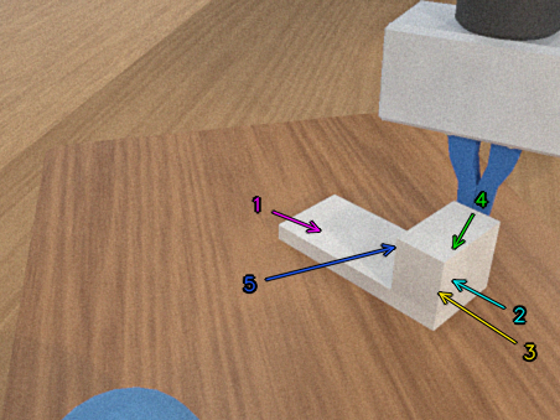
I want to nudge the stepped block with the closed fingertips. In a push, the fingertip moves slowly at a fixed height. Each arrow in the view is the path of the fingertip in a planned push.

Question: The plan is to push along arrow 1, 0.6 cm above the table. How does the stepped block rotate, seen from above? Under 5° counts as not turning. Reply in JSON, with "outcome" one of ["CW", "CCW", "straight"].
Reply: {"outcome": "straight"}
